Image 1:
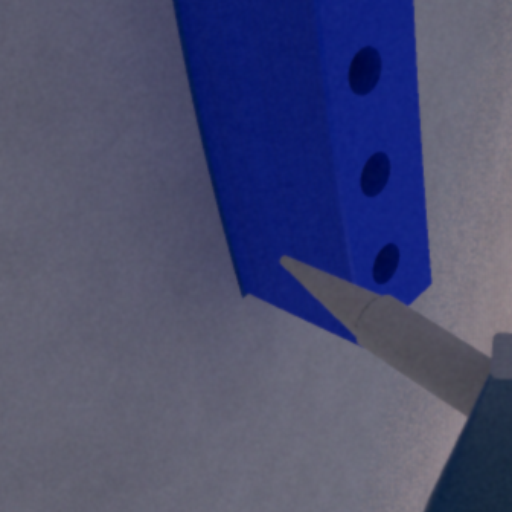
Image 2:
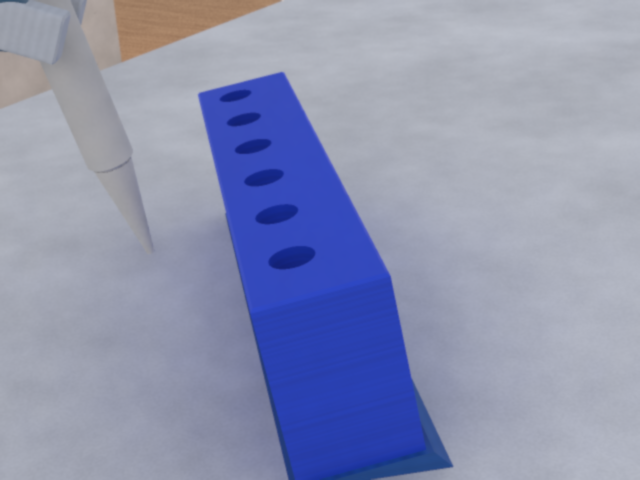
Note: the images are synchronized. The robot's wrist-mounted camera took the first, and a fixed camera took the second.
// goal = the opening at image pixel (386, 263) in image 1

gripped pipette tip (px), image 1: (283, 259)
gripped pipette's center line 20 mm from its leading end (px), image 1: (351, 304)
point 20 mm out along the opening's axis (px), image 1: (452, 289)
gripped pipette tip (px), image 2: (150, 251)
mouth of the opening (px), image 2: (291, 257)
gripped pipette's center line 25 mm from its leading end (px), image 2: (112, 164)
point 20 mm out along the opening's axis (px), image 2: (271, 176)
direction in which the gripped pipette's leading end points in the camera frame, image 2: [0.27, 0.80, 0.53]
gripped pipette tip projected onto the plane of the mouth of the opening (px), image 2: (151, 252)
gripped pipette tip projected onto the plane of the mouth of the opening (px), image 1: (282, 259)

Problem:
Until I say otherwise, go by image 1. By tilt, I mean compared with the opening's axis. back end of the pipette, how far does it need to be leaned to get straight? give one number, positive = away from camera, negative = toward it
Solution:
-2°

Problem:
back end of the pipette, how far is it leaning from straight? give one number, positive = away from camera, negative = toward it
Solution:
+2°

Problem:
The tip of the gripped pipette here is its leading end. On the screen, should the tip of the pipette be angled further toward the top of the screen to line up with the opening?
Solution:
No

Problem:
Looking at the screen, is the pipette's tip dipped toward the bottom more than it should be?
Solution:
No

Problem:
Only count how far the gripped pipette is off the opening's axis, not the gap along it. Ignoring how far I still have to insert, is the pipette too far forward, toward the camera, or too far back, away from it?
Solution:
It's too far forward.

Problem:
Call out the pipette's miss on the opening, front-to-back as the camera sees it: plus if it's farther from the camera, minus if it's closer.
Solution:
-37.8 mm

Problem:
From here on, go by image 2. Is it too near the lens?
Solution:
No

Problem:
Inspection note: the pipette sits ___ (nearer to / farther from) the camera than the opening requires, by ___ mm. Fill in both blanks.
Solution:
Farther from, 23.0 mm
